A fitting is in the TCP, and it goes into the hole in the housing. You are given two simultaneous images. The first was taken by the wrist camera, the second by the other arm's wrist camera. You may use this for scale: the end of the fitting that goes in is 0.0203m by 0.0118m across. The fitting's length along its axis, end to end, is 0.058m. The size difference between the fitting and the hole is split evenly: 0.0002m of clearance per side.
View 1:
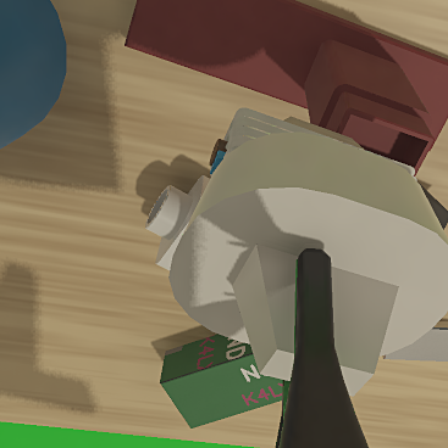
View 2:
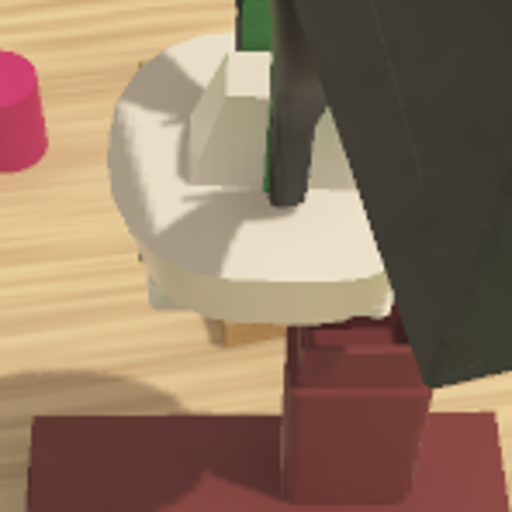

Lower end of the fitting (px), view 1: (313, 141)
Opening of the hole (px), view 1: (379, 149)
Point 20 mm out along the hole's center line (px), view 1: (395, 191)
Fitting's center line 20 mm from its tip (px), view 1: (314, 202)
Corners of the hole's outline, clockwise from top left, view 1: (351, 114), (428, 141), (406, 182), (331, 157)
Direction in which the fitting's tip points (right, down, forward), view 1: [0.00, -0.63, 0.77]
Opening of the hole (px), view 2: (364, 319)
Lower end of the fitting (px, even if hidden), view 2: (267, 294)
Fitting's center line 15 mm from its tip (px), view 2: (272, 249)
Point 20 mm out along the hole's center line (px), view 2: (375, 241)
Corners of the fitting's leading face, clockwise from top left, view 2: (226, 271), (309, 274), (309, 317), (225, 314)
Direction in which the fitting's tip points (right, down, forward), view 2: [-0.03, 0.28, 0.96]
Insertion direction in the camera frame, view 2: [-0.01, 0.48, 0.88]
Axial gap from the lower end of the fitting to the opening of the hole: 7.4 mm
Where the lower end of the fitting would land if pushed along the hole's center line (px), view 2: (266, 322)
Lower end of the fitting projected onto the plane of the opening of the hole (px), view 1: (311, 127)
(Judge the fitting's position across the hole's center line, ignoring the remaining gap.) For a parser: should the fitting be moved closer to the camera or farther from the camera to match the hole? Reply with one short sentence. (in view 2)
It should be moved farther from the camera.
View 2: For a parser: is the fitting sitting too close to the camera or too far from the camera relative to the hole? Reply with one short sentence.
It is too close to the camera.
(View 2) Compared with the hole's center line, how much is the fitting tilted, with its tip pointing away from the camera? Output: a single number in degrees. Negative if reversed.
12
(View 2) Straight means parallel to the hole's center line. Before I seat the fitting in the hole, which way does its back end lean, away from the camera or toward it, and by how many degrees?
Toward the camera, by 12 degrees.
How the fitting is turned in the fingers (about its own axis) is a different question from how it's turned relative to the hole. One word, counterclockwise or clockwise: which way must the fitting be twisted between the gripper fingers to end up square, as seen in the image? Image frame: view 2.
counterclockwise
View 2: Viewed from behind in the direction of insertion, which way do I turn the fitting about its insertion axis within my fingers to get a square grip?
Anticlockwise
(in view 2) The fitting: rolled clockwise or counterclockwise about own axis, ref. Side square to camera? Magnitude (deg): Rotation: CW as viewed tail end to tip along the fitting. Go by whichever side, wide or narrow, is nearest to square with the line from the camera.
4° counterclockwise
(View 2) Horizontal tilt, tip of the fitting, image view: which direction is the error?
Left
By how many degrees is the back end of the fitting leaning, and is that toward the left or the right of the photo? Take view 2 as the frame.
2°, toward the right.
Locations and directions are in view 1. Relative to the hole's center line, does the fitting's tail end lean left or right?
Left
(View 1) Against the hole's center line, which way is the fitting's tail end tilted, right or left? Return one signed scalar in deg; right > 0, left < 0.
-7
